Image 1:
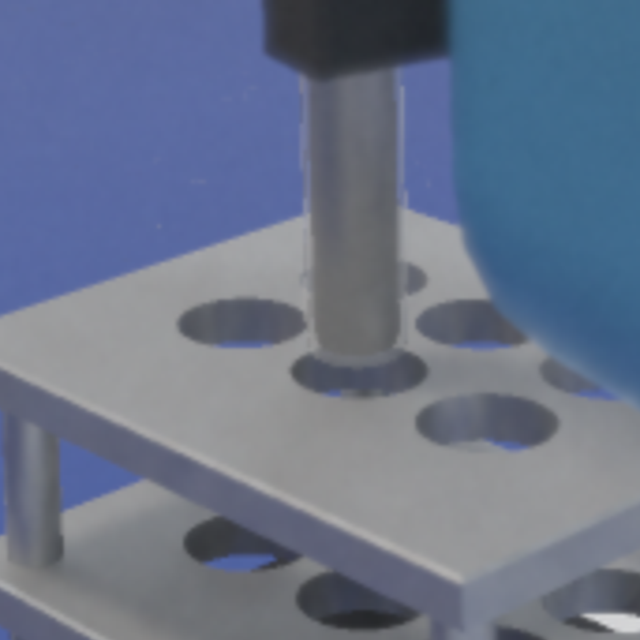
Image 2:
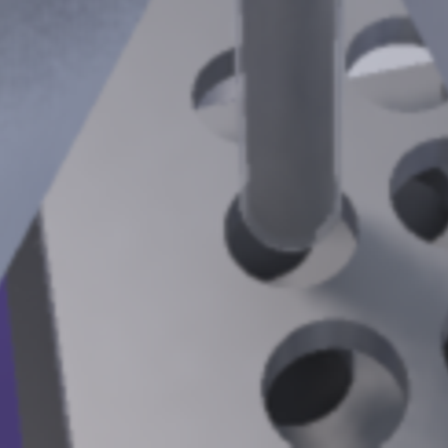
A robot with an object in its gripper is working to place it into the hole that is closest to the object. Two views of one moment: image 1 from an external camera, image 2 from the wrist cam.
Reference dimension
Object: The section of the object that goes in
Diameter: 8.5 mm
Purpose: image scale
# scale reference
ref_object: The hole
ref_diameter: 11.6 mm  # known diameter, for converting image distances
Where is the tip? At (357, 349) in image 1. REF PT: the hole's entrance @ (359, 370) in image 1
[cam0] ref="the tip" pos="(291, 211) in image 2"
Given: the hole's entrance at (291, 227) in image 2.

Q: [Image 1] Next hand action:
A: It's lined up and straight, so push it straight in.
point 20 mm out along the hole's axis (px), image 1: (355, 142)
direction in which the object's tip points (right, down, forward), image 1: [0.03, 0.98, 0.19]
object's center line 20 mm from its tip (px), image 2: (289, 51)
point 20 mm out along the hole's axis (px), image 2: (289, 70)
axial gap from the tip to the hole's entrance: 1.7 mm
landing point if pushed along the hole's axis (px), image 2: (291, 224)
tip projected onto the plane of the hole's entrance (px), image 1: (357, 369)
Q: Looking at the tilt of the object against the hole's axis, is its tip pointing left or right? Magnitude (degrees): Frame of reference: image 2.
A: 0°
